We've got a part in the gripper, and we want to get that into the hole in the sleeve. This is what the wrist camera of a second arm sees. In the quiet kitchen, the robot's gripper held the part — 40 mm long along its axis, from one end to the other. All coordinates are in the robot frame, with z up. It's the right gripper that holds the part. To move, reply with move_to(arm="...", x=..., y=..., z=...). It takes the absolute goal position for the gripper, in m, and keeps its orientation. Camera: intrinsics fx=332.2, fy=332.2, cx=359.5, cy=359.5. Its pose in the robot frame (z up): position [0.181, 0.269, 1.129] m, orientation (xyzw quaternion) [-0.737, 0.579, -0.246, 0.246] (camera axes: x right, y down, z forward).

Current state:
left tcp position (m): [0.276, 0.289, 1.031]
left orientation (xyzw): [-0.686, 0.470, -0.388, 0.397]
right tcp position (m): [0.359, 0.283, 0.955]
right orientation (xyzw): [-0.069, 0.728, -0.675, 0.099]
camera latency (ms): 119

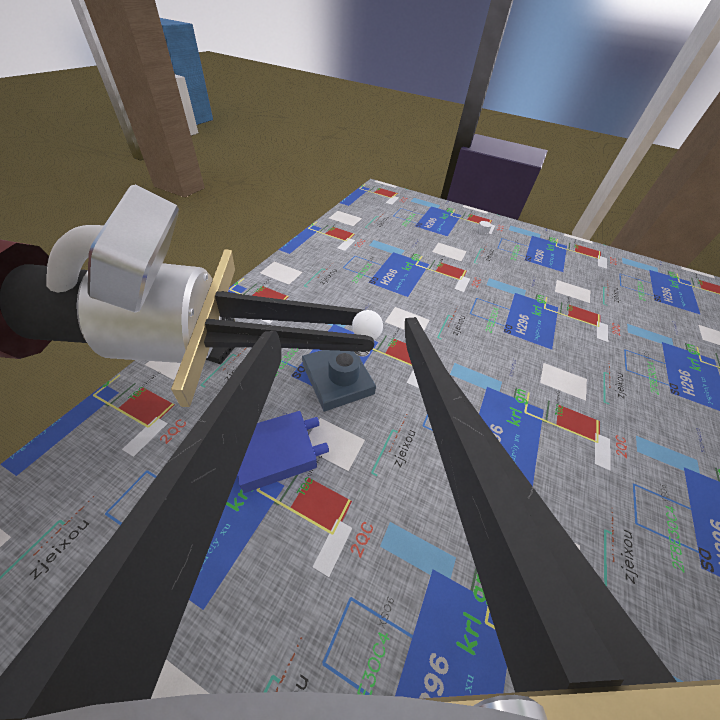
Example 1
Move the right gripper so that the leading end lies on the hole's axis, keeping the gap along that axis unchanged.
move_to(arm="right", x=0.362, y=0.297, z=0.955)
